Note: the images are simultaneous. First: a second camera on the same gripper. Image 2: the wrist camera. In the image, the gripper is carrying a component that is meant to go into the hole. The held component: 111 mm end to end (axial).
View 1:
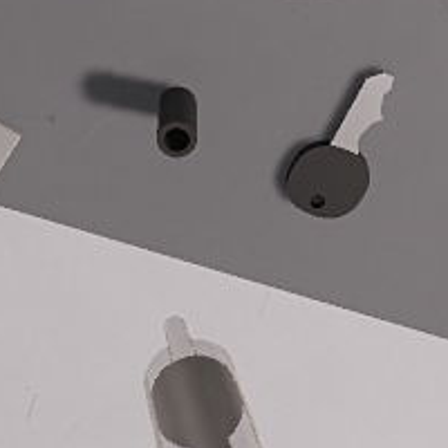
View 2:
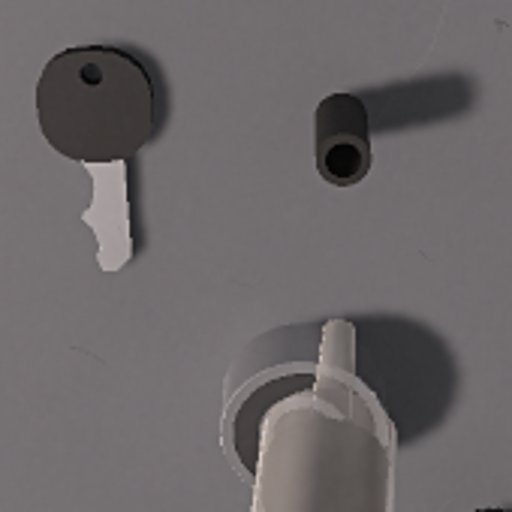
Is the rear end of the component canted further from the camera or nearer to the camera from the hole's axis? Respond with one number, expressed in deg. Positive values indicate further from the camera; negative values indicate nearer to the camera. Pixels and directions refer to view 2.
11
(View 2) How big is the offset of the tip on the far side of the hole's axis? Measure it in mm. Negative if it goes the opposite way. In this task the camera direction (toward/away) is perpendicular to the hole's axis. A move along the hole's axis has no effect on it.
-4.1
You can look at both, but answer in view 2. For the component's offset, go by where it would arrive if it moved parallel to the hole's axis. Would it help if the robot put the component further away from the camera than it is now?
Yes
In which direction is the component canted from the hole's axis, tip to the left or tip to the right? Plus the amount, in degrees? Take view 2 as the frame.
5° right
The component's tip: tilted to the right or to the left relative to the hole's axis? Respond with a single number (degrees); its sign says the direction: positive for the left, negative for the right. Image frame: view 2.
-5
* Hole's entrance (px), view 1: [176, 140]
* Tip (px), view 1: [174, 325]
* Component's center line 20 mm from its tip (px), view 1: [190, 382]
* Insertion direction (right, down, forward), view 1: [0.00, -0.56, 0.83]
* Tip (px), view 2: [339, 331]
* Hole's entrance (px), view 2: [343, 160]
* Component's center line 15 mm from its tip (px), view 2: [331, 412]
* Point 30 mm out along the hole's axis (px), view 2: [348, 239]
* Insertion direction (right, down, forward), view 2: [0.03, -0.54, 0.84]
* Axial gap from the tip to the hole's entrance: 65.1 mm
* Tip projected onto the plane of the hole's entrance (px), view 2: [330, 138]
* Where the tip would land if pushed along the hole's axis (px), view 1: [178, 157]
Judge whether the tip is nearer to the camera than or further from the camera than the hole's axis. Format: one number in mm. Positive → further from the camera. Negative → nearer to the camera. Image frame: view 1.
4.5
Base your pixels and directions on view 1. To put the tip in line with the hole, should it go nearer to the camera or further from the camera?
Nearer
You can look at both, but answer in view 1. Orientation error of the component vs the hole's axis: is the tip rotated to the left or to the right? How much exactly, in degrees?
9° left
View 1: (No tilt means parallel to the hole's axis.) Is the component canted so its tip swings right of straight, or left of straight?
Left
